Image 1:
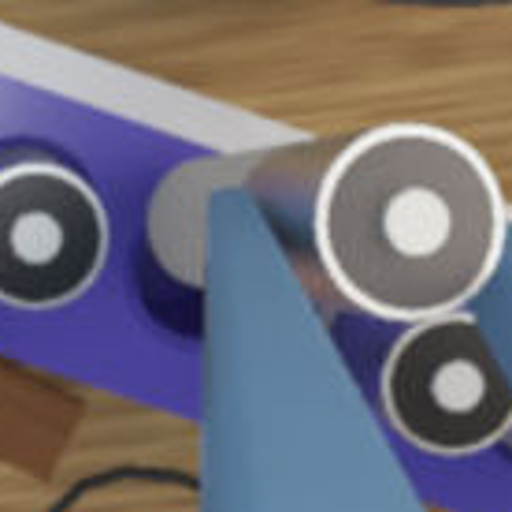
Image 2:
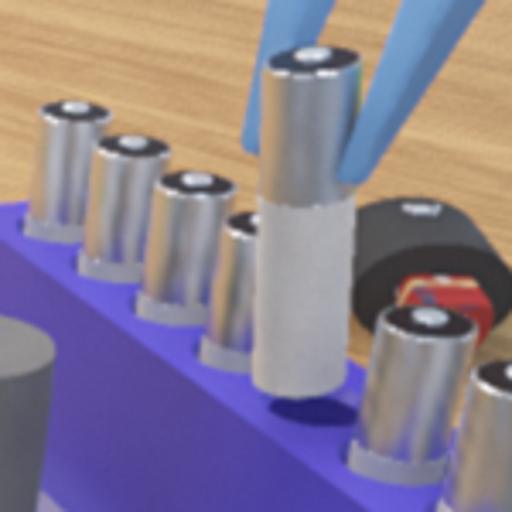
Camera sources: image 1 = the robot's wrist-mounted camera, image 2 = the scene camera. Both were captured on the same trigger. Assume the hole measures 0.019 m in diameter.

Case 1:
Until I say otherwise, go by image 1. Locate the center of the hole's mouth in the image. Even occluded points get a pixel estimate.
[201, 277]
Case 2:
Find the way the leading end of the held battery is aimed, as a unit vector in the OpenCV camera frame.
[-0.09, 0.02, 1.00]
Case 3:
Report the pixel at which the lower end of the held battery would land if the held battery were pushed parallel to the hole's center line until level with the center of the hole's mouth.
[199, 216]
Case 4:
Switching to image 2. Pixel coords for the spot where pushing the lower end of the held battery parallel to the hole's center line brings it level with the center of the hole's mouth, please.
[291, 415]
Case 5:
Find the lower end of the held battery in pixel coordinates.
[298, 379]
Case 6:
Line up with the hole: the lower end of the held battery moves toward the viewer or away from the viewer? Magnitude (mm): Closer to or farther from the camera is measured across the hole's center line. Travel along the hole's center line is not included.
Away, 7.8 mm
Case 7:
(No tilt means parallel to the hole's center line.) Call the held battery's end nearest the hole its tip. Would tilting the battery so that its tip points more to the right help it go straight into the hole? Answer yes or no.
no
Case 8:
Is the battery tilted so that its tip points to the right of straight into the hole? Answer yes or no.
yes
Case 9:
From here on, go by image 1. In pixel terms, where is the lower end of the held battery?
[210, 222]
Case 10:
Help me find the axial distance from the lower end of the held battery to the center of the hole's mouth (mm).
8.0 mm
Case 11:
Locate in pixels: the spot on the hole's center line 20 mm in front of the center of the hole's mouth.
[230, 299]
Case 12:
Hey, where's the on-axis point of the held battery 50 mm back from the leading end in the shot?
[348, 222]
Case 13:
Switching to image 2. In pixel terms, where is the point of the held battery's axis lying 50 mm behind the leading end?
[309, 138]
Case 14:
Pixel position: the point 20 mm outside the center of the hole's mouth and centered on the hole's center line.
[334, 313]
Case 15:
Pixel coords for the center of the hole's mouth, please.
[316, 404]
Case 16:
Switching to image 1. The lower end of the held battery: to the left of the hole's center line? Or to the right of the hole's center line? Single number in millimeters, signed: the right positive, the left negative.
-0.5
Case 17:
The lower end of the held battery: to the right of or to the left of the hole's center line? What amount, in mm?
Left, 0.5 mm
